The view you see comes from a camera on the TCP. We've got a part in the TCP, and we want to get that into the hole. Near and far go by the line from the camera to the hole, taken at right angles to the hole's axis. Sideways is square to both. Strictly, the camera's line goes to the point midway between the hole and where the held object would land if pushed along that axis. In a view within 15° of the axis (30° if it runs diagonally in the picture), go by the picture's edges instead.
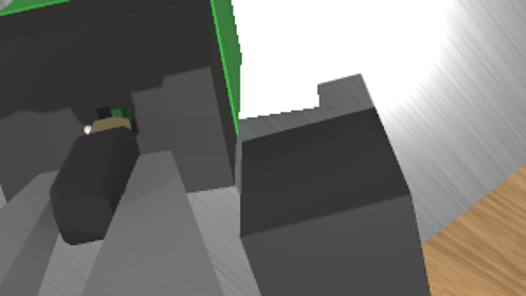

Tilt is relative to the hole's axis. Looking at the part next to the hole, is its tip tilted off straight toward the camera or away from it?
Its tip is tilted off away from the camera.
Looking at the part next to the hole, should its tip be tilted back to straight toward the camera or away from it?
Its tip should be tilted back toward the camera.
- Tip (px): (116, 134)
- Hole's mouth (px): (118, 124)
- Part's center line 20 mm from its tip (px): (102, 170)
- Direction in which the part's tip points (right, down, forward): [-0.08, -0.36, 0.93]
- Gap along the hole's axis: 0.39 cm
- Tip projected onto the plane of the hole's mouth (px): (119, 126)
